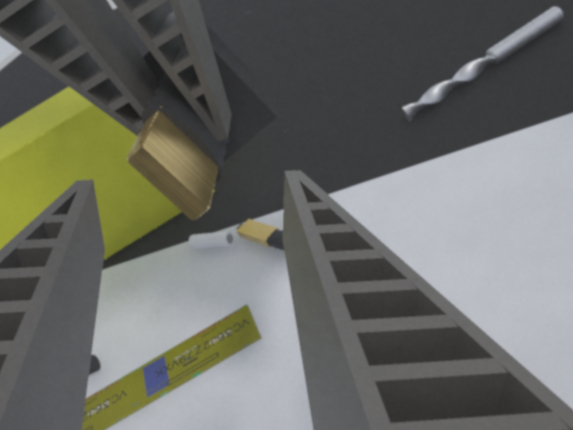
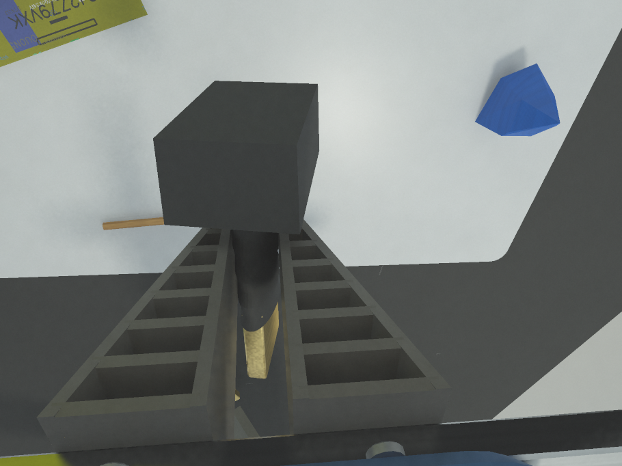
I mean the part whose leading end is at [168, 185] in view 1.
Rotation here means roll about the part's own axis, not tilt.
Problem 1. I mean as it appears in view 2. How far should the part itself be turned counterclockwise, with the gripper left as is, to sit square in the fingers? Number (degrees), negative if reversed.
12

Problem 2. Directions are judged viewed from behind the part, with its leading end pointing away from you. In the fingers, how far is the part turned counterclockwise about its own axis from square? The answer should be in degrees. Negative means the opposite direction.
-12
